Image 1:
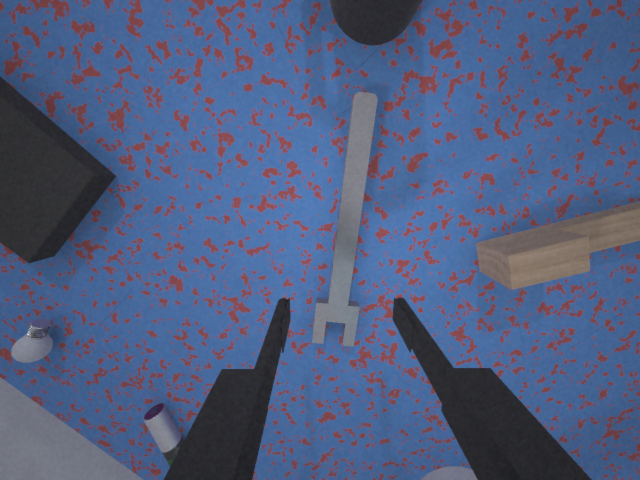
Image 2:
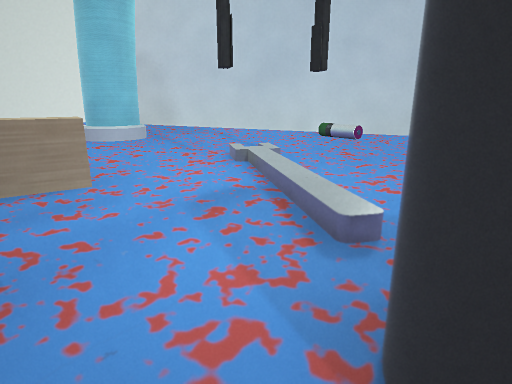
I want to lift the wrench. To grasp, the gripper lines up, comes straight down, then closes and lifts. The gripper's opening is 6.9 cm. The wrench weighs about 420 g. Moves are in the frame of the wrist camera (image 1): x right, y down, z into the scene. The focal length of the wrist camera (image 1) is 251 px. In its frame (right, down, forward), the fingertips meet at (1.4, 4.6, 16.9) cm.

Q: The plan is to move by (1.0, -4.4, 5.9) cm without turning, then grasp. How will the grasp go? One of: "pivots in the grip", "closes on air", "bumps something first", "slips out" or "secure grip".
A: secure grip

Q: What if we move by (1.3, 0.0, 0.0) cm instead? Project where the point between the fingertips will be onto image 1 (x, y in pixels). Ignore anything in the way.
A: (361, 308)
